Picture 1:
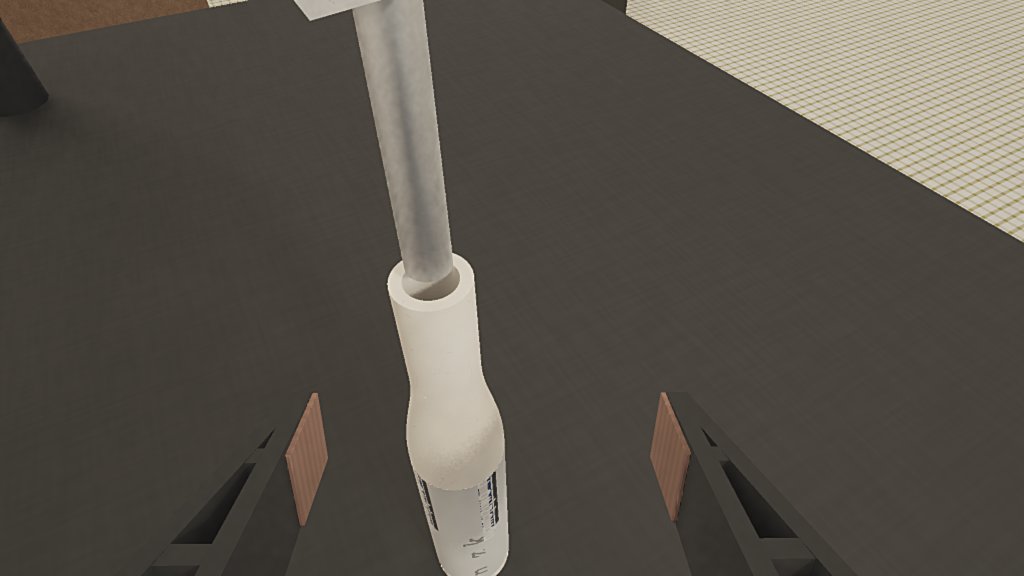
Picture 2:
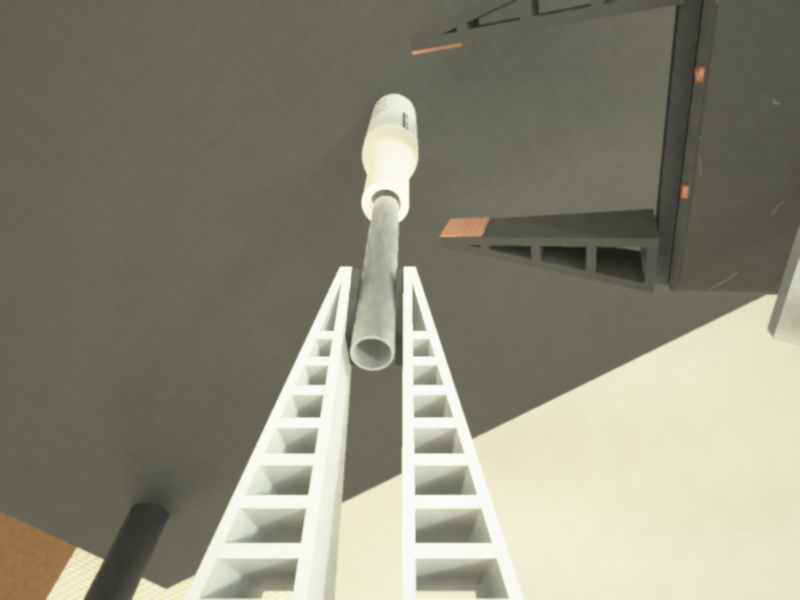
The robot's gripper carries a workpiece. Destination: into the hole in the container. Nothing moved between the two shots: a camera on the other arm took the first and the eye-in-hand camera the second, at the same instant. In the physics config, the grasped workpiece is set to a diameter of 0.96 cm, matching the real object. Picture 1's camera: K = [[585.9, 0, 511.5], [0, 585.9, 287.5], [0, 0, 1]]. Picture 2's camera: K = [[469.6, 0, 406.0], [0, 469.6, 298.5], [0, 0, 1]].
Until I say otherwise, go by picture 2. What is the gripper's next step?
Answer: It's lined up and straight, so guide it straight in.
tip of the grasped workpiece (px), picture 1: [428, 264]
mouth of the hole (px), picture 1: [430, 279]
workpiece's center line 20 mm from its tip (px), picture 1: [415, 181]
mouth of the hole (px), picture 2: [385, 204]
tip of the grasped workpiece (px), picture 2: [385, 208]
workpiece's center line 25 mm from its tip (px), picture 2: [383, 238]
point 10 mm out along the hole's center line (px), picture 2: [384, 214]
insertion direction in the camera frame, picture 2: [0.00, -0.55, 0.84]
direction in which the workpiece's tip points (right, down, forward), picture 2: [0.00, -0.55, 0.84]
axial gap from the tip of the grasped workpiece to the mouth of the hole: 4 mm
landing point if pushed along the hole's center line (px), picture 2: [386, 203]
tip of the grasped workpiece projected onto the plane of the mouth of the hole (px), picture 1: [431, 280]

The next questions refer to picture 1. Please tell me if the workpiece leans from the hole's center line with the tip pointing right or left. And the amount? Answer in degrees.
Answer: 0°
